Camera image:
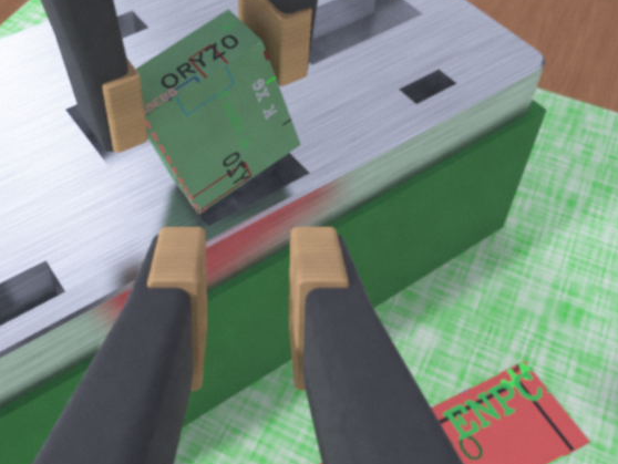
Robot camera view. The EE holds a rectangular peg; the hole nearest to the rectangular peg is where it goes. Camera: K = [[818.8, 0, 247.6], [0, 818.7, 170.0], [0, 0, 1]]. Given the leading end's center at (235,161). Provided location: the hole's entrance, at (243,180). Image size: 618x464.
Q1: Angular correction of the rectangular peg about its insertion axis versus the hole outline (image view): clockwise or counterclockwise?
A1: counterclockwise
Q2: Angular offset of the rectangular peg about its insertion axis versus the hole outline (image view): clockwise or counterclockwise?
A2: clockwise
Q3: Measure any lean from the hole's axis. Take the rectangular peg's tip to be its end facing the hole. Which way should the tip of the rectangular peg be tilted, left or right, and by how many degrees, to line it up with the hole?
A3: Left, 16 degrees
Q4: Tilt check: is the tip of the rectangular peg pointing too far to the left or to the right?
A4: right
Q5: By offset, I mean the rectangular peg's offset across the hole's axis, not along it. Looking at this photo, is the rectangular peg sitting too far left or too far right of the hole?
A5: It's sitting too far left.
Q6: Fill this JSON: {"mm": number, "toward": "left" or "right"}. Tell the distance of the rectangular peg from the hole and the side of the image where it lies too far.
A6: {"mm": 2, "toward": "left"}
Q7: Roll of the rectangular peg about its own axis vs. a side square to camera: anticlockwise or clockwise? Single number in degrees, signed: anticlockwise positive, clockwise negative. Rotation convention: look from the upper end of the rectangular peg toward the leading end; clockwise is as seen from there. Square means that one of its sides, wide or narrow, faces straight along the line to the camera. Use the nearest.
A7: +11
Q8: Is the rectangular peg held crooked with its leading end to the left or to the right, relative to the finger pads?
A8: right
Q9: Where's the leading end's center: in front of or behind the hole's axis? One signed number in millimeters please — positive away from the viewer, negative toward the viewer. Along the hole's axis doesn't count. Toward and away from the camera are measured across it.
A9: +1
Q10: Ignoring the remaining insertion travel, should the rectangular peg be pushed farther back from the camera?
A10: No.
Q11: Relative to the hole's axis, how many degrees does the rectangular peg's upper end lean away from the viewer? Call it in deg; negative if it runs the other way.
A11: -4
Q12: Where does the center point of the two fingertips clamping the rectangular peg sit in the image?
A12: (195,88)
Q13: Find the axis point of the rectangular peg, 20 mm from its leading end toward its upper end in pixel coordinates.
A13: (213,116)
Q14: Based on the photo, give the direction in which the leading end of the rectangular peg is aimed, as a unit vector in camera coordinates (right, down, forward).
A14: [0.28, 0.59, 0.76]
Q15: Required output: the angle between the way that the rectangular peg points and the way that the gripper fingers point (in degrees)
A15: 17
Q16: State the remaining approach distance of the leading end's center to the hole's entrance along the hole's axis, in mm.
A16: 7 mm
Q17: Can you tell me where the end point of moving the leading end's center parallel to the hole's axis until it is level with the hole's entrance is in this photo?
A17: (235,177)
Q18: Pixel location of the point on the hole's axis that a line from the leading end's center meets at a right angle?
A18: (243,164)
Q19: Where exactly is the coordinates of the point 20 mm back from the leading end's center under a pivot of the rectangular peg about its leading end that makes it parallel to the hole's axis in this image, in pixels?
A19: (234,110)
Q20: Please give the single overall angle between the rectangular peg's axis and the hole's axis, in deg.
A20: 17
